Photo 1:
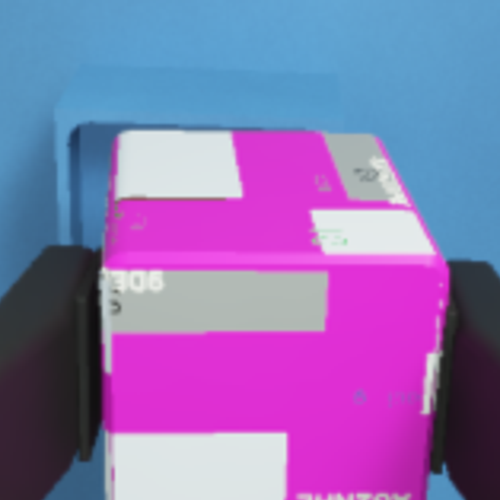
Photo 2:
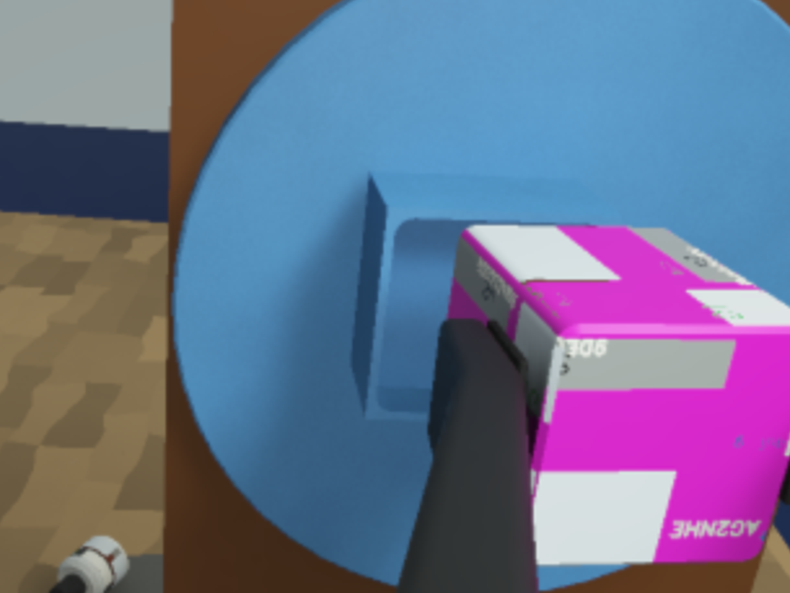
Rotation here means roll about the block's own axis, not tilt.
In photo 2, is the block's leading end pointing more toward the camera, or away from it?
away
